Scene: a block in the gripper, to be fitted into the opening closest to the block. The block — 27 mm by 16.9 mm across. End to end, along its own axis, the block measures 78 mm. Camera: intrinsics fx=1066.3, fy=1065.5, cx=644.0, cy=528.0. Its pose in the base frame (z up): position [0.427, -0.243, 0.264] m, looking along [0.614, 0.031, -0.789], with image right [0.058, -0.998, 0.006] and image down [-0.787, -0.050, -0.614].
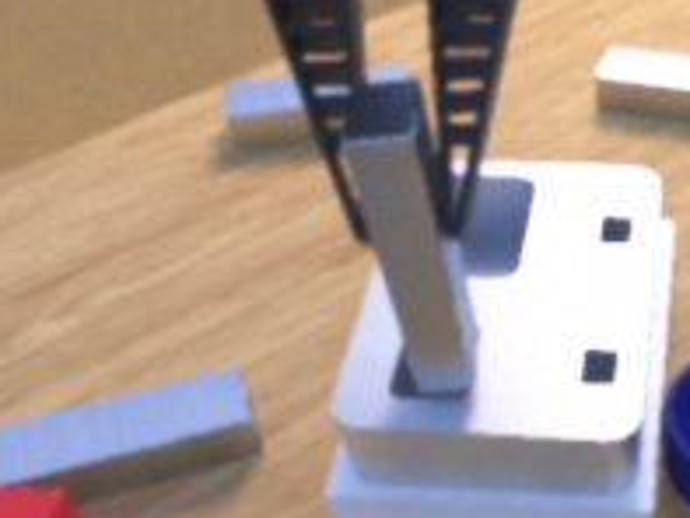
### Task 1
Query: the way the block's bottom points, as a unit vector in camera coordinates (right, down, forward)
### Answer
[0.07, 0.63, 0.77]
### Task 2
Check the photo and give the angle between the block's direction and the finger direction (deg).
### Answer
44.1°
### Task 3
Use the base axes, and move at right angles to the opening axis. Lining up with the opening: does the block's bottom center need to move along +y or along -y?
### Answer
+y
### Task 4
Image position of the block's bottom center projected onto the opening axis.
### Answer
(435, 354)
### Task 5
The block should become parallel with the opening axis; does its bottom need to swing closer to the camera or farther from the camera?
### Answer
farther
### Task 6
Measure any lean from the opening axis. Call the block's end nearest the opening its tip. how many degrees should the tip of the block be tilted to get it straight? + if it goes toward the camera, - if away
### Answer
-2.3°
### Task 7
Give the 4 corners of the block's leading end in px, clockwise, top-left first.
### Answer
(424, 333), (478, 327), (476, 387), (420, 393)
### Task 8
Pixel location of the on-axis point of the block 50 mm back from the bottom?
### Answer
(409, 212)
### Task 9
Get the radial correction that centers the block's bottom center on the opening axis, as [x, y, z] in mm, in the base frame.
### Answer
[2.1, 4.7, 0.0]
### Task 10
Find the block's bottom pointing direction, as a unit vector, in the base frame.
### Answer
[-0.02, -0.07, -1.00]
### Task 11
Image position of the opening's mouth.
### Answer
(436, 359)
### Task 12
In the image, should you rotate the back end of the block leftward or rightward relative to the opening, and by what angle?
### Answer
Rightward, 3.7°
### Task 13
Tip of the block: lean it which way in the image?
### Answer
Left
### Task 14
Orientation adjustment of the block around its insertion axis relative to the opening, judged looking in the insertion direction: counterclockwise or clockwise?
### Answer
clockwise
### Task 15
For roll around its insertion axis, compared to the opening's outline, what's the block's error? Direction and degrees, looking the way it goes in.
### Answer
Counterclockwise 8.0°
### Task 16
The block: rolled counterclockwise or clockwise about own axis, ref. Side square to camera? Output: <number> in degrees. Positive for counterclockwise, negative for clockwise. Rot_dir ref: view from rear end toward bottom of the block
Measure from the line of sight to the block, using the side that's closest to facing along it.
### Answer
-12.1
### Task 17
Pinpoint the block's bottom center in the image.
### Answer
(449, 359)
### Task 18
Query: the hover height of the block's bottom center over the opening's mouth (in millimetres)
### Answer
2.1 mm
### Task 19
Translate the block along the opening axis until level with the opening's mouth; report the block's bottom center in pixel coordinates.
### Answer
(450, 364)
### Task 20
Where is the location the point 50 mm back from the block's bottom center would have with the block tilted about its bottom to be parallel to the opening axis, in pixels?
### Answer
(422, 214)
